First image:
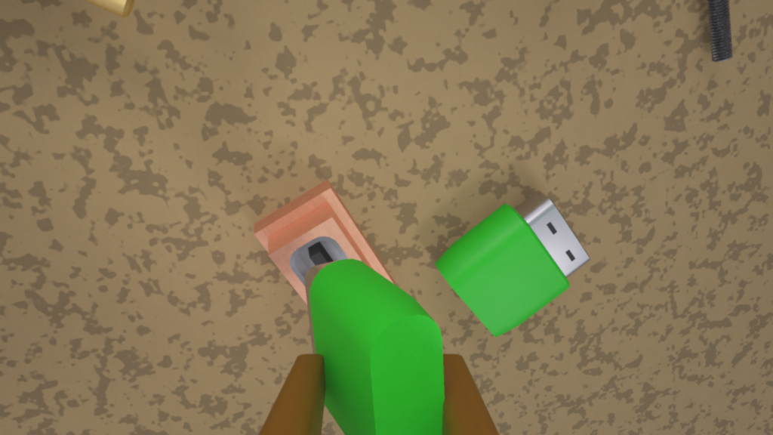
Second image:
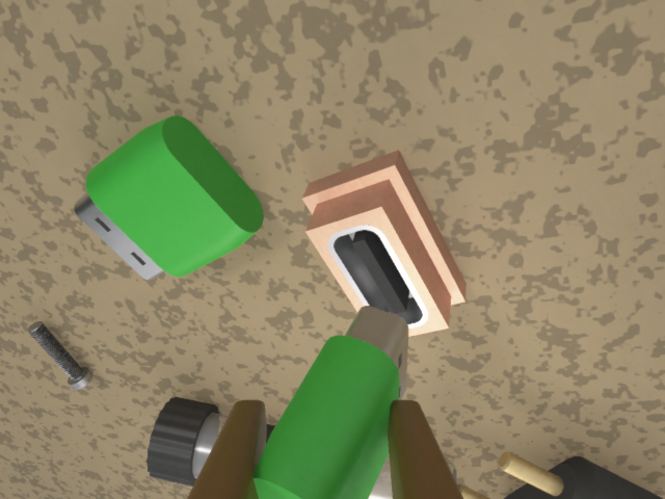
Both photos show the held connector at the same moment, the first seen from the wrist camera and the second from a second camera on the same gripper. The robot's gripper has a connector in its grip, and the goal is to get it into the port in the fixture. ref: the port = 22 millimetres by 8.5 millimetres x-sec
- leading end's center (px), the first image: [330, 319]
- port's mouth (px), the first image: [337, 287]
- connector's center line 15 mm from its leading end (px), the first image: [365, 357]
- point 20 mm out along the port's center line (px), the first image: [352, 348]
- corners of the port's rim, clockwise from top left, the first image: [289, 258], [327, 236], [381, 313], [346, 333]
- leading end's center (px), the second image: [384, 350]
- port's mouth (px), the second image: [379, 281]
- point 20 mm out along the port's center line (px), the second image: [359, 370]
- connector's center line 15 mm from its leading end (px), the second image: [342, 433]
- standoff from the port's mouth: 14 mm
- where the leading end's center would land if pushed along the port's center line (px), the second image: [395, 292]
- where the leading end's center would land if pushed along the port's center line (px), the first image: [322, 280]
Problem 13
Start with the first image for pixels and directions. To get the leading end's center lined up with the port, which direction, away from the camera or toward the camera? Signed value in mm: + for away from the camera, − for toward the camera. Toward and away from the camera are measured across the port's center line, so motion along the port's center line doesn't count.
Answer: 2
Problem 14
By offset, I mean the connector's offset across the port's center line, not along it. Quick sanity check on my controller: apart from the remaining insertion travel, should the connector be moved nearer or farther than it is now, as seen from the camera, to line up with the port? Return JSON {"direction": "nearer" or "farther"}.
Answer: {"direction": "farther"}
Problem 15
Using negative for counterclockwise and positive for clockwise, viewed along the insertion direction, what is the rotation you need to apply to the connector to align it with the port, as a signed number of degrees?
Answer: -28°
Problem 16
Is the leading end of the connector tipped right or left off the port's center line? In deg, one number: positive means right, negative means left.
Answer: -16
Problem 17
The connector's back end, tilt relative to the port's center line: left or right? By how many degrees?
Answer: right, 16°
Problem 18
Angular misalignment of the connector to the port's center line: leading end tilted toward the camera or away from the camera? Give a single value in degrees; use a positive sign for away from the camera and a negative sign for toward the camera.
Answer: 7
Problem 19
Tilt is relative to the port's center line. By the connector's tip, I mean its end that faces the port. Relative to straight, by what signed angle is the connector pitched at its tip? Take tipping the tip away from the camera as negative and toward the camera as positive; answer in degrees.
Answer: -7°
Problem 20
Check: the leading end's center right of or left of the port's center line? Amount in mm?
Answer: left, 3 mm
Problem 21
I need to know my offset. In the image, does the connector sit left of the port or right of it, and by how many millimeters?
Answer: Left of it, 3 mm
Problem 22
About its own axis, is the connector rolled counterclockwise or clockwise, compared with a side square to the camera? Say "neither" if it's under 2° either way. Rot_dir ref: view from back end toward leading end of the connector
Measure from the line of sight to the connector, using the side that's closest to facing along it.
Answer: clockwise
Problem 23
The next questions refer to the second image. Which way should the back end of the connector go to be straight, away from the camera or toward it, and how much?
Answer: Toward the camera, 11 degrees.
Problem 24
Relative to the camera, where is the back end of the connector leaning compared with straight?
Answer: Away from the camera
